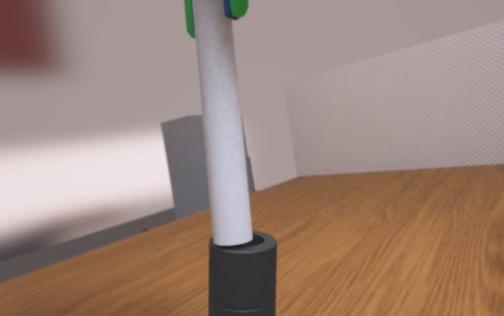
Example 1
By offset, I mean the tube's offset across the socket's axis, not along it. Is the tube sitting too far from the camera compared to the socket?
No
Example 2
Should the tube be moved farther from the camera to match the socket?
Yes
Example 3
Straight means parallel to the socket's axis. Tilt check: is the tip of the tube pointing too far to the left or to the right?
right
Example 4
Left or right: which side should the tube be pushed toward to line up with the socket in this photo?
right
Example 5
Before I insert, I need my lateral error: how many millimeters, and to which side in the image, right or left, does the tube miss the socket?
2.8 mm, left
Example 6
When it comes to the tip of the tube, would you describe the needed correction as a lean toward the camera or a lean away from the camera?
Away
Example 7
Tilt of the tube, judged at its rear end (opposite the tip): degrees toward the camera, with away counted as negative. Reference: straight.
-6°
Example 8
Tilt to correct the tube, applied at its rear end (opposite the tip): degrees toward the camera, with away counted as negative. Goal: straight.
6°
